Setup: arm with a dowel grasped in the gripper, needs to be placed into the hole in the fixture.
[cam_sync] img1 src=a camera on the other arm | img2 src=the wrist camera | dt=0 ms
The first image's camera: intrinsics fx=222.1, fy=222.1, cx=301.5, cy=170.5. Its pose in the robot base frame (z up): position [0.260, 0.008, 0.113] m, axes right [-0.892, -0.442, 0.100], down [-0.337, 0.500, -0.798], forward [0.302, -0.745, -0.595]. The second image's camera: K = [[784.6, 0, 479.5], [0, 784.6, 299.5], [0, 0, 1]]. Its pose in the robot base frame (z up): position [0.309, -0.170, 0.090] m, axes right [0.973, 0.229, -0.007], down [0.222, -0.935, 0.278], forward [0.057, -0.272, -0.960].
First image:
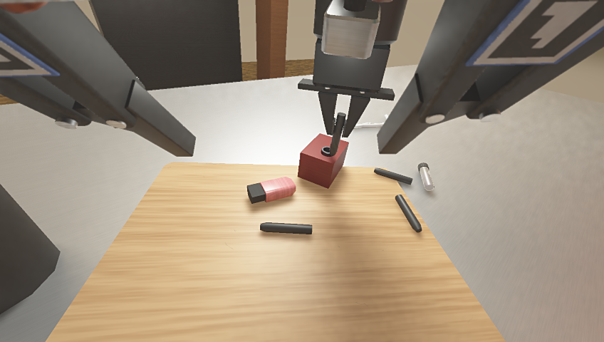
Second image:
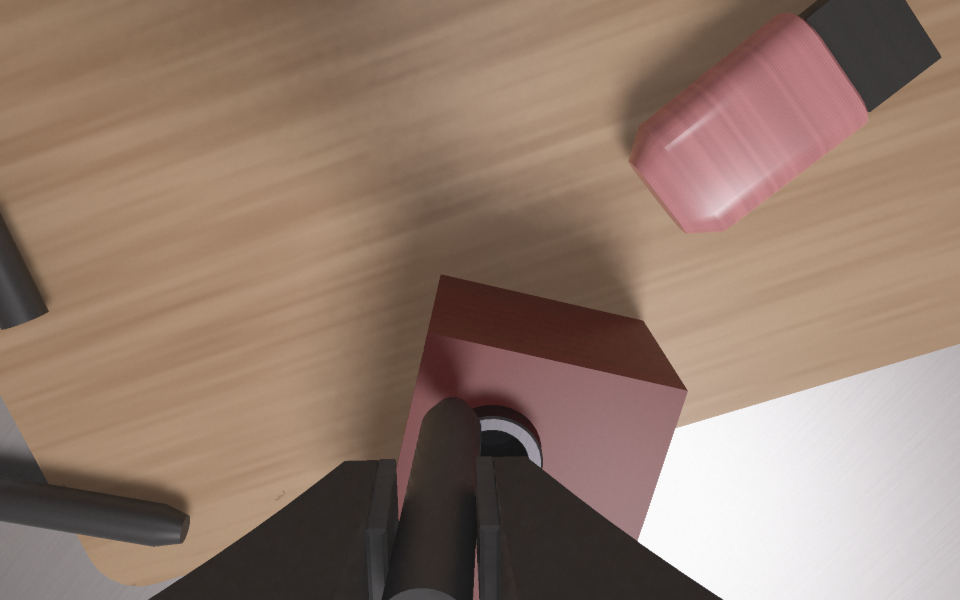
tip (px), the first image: [332, 154]
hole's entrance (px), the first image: [328, 149]
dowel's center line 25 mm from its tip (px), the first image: [336, 136]
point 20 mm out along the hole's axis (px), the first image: [330, 135]
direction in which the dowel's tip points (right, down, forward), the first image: [-0.12, 0.79, 0.60]
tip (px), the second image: [453, 414]
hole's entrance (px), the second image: [492, 463]
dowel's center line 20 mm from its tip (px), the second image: [445, 473]
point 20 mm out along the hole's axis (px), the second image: [493, 529]
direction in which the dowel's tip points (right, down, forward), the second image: [0.02, -0.28, 0.96]
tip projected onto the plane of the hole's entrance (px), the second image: [453, 414]
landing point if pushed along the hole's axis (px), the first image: [332, 154]

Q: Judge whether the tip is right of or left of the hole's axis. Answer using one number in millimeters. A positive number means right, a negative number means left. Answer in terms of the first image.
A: 6.4

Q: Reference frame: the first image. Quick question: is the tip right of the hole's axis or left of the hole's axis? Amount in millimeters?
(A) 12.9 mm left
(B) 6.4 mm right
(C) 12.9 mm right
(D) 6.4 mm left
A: B

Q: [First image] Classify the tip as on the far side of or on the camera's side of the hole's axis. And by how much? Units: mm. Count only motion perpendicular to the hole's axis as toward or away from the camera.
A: 9.3 mm to the camera's side

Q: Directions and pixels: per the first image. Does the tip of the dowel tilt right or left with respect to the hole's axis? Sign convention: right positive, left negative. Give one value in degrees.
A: -1
